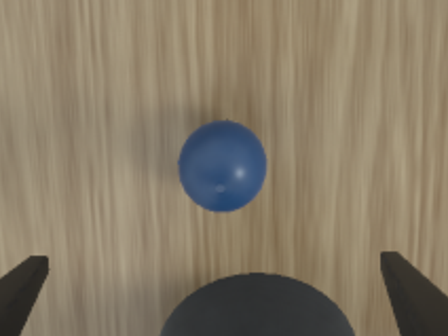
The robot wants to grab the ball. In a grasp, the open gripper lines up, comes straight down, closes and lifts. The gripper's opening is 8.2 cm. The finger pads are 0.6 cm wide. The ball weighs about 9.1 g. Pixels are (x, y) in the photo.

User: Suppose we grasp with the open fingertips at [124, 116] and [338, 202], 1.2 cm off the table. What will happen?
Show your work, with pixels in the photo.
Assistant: Way in: clear.
The fingers overlap it by 1.9 cm from their tips.
Width at the pads: 3.0 cm
Once gripped, the pads press on it head-on.
Weight: about 9.1 g
Center of mass: [222, 165], 0.1 cm horizontally from the middle of where it's gripped
The pads can hold that.
Answer: It's held firmly, and lifts cleanly.
